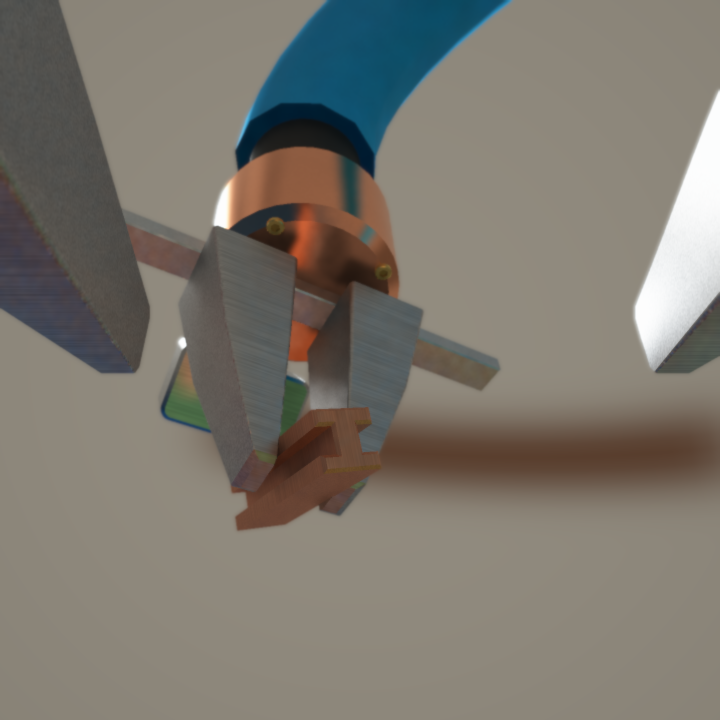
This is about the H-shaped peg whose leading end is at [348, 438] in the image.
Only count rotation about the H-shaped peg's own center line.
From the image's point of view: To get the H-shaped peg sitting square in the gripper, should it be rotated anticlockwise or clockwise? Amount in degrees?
Clockwise, 21°
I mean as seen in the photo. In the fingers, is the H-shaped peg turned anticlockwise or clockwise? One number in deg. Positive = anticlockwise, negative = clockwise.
21
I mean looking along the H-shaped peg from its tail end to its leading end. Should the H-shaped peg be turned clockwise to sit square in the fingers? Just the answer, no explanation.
No
